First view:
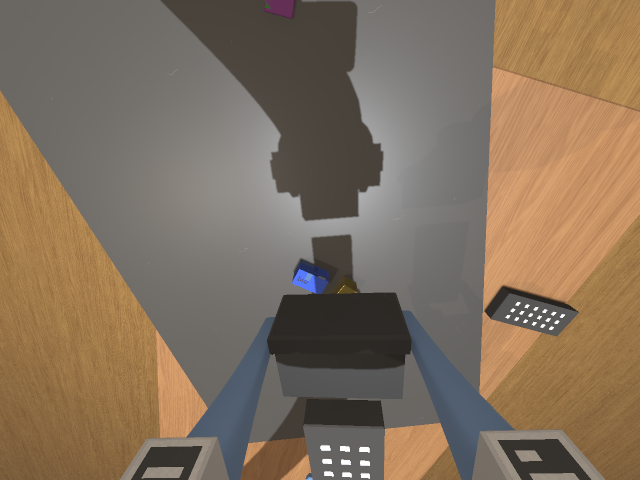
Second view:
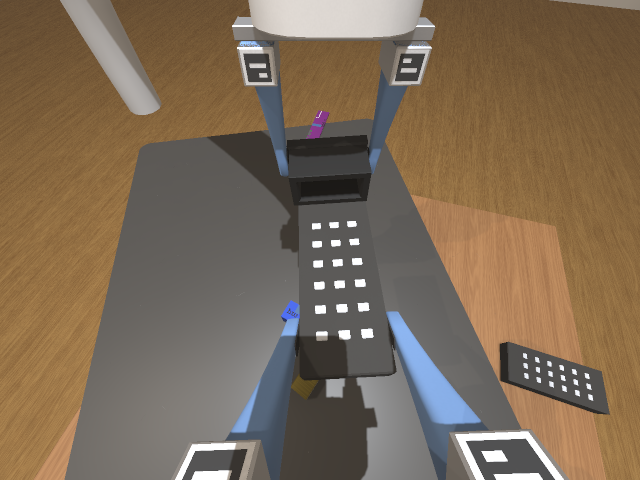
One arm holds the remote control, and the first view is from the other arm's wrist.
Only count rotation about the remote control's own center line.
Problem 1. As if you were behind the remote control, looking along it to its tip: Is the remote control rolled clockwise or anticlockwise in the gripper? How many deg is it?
Clockwise, 3°
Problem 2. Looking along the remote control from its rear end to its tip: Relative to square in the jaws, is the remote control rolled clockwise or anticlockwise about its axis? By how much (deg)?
Clockwise, 3°
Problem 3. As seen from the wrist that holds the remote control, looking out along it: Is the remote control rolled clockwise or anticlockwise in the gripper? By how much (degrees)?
Clockwise, 3°
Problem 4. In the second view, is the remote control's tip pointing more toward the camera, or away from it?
Away
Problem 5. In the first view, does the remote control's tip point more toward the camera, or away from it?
Toward
